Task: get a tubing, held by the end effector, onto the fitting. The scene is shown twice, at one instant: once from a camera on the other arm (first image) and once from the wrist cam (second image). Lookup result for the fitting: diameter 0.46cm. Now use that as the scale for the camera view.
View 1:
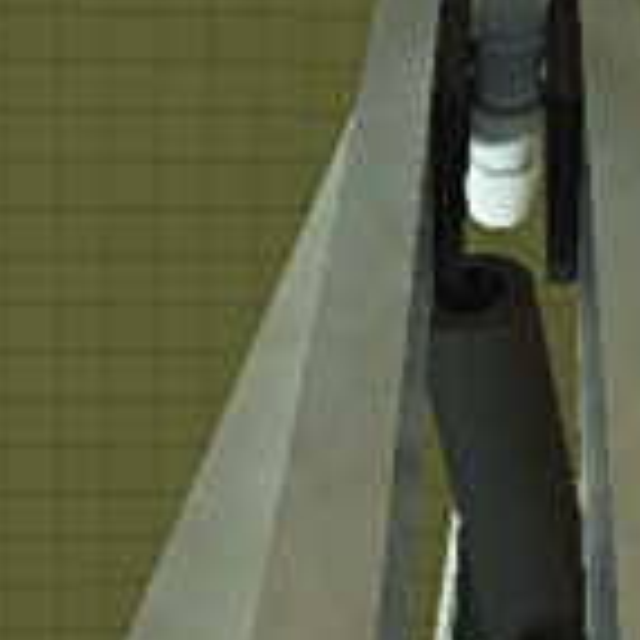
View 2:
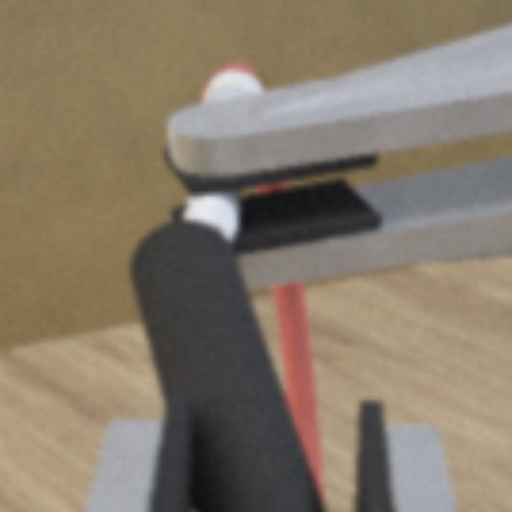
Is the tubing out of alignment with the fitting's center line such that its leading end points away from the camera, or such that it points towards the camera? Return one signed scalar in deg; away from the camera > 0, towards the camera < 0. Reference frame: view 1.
12.4
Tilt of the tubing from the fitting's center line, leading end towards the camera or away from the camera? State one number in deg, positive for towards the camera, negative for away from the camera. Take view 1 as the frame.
-12.4
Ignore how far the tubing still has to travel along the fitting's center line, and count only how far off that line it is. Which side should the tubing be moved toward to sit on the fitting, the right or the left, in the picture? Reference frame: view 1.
right
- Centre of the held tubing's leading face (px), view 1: (469, 290)
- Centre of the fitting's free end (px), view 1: (499, 205)
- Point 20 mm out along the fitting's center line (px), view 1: (486, 398)
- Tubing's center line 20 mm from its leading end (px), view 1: (519, 510)
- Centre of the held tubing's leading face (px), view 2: (181, 264)
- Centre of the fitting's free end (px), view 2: (206, 240)
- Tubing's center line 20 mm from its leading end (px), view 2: (226, 408)
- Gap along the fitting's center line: 0.010 m
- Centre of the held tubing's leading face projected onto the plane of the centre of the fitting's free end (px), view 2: (191, 224)
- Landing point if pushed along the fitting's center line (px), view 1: (474, 189)
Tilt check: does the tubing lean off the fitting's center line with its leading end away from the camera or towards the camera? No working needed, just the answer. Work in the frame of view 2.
Towards
